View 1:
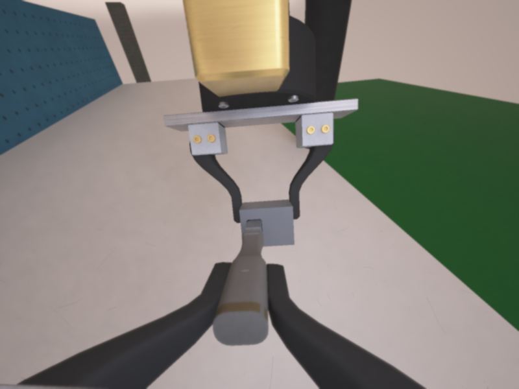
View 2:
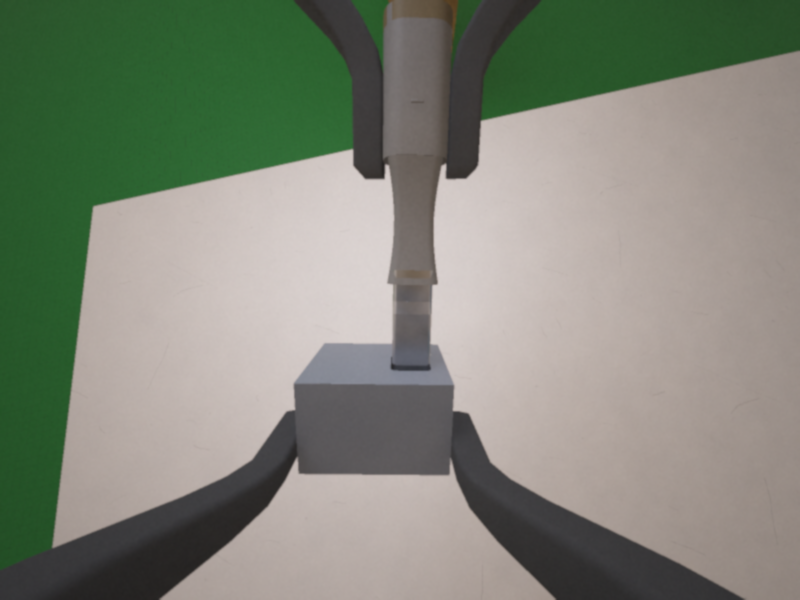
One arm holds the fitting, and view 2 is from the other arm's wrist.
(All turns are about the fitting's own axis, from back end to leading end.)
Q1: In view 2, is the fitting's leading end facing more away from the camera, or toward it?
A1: Away
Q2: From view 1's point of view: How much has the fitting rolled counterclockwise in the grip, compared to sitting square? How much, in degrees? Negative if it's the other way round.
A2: 6
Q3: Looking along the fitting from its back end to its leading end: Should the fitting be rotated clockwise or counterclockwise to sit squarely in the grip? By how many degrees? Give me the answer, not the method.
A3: 6 degrees clockwise
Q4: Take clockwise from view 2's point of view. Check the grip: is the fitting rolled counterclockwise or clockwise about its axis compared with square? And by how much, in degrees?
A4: 6 degrees counterclockwise
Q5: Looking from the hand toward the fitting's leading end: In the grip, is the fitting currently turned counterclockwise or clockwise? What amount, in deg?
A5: 6 degrees counterclockwise
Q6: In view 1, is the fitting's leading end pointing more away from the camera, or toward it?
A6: Away
